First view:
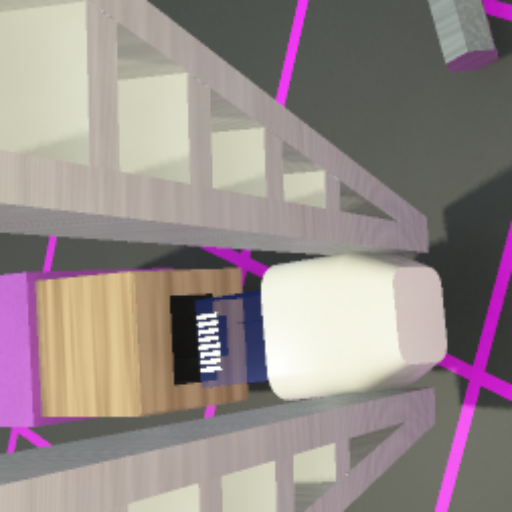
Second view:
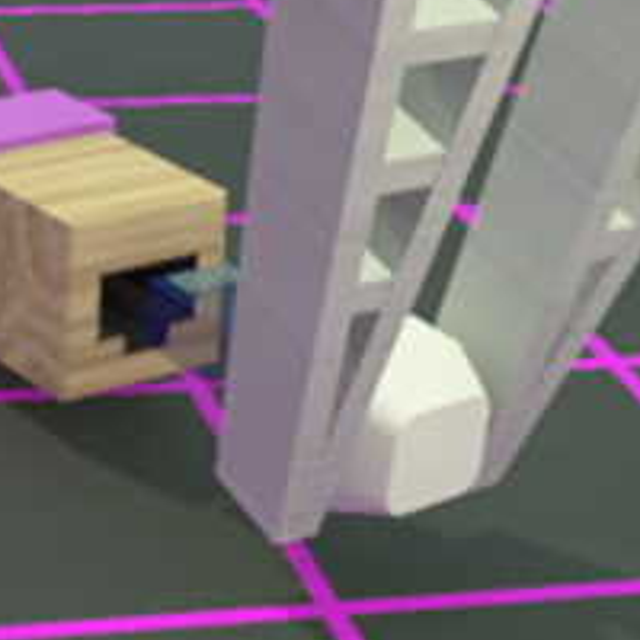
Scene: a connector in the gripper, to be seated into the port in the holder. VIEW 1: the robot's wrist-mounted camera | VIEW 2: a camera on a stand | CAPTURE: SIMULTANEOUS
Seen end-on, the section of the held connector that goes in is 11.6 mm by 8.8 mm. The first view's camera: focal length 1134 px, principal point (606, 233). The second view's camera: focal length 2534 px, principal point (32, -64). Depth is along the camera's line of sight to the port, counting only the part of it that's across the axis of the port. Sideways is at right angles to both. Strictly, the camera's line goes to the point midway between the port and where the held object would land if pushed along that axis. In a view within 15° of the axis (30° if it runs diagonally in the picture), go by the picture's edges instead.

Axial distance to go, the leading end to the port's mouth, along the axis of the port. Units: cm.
0.77 cm
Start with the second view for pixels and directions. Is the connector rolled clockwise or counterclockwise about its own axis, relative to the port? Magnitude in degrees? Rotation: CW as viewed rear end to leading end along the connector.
2 degrees clockwise
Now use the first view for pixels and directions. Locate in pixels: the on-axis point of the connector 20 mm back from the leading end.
(331, 327)
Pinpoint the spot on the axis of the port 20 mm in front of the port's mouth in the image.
(295, 333)
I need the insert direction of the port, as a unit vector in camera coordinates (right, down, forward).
[-0.85, 0.08, 0.51]
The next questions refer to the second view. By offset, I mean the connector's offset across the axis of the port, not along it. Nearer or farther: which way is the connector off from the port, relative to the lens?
Nearer
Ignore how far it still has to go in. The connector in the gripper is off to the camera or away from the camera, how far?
To the camera, 2.0 mm.
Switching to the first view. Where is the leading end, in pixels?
(215, 343)
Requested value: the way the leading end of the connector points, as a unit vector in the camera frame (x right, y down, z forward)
[-0.89, 0.14, 0.44]
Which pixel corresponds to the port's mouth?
(193, 338)
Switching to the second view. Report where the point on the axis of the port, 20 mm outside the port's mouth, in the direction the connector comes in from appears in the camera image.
(273, 368)
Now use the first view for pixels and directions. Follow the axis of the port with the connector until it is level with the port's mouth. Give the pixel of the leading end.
(178, 344)
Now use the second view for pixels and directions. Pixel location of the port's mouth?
(147, 297)
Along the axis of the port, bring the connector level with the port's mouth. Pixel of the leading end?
(143, 273)
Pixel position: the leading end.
(189, 299)
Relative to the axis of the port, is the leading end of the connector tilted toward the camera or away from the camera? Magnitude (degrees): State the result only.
6 degrees toward
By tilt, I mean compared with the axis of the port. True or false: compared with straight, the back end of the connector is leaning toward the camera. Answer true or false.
false
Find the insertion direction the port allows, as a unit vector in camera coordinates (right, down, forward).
[-0.55, -0.22, 0.80]
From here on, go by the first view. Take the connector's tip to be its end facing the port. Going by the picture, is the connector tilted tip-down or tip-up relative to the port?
tip-down
